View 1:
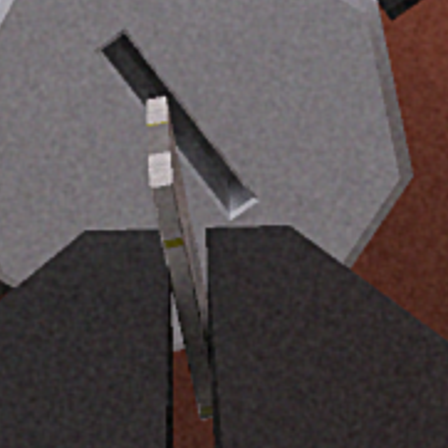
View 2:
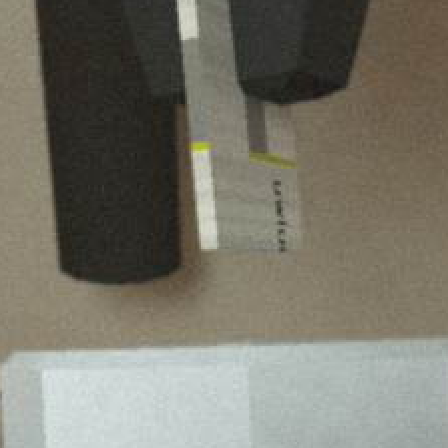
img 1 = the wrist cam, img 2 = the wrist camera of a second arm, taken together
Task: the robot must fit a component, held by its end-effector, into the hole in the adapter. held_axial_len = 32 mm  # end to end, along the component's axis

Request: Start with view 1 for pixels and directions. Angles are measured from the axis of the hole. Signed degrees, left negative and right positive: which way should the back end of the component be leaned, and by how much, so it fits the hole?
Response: -2°

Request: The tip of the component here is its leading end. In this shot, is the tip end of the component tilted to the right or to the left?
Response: It's tilted to the left.

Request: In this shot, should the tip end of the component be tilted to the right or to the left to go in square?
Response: It should be tilted to the right.

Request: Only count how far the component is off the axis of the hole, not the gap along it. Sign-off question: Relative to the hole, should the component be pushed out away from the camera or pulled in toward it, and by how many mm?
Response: In toward the camera, 5 mm

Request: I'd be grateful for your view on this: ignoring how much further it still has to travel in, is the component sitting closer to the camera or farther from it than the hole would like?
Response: farther

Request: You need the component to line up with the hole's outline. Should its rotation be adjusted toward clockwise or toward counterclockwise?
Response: It should be adjusted toward counterclockwise.

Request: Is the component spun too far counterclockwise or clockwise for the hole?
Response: Clockwise

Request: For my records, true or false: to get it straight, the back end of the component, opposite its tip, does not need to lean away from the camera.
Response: False

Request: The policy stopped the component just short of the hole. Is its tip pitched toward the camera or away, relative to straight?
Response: Its tip is pitched away from the camera.

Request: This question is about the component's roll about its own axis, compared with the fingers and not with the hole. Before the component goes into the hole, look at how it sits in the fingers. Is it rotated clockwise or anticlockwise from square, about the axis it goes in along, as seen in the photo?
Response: It's rotated anticlockwise from square.

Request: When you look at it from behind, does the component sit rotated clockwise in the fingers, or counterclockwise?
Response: counterclockwise

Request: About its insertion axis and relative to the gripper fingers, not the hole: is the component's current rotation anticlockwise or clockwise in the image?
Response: anticlockwise
